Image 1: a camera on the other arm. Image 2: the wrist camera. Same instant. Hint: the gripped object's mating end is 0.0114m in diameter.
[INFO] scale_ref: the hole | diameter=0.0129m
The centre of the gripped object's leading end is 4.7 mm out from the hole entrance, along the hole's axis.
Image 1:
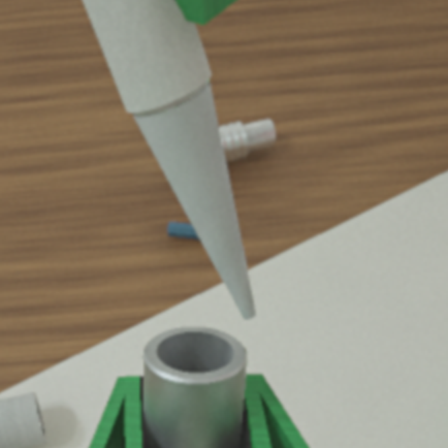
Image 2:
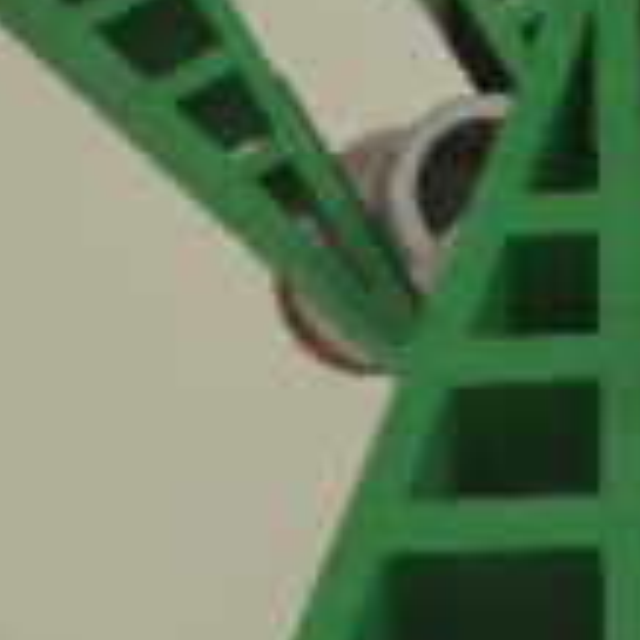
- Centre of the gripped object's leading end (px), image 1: (249, 315)
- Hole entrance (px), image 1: (195, 351)
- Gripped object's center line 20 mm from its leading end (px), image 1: (210, 207)
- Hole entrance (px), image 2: (489, 190)
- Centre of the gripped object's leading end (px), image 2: (422, 274)
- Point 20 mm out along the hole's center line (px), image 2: (521, 166)
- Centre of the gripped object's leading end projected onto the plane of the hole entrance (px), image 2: (416, 277)
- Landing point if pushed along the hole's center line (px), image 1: (247, 339)
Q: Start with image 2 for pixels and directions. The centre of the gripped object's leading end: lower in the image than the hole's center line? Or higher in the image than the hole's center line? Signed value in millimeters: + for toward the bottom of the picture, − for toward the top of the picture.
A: 7.6
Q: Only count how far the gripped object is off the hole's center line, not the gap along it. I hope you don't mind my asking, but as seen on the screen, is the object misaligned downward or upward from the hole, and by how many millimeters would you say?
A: Downward, 7.6 mm
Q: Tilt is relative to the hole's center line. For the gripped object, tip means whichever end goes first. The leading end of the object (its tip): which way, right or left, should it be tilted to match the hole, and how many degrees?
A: Right, 19°
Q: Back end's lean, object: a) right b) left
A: a
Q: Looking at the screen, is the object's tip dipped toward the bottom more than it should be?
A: Yes
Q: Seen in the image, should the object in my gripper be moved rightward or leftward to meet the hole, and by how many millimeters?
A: Rightward, 6.1 mm
